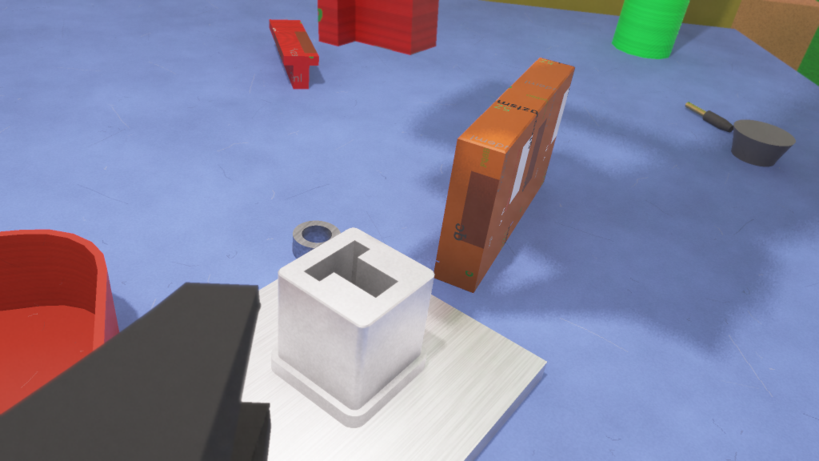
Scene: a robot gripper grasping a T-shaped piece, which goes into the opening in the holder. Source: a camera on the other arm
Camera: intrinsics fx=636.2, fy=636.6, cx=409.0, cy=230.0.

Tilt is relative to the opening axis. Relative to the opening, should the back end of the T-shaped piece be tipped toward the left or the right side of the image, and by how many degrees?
Toward the right side, 4 degrees
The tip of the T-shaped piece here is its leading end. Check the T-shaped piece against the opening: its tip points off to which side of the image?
Right
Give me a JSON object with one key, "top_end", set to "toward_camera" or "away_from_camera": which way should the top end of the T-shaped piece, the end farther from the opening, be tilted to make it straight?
{"top_end": "toward_camera"}
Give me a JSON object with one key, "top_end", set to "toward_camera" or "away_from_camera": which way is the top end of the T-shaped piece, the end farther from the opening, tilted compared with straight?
{"top_end": "away_from_camera"}
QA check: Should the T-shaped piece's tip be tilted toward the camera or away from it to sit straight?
The tip should be tilted 3° away from the camera.
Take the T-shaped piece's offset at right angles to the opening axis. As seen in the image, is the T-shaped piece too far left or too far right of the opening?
Too far right
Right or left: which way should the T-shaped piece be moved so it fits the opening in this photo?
left
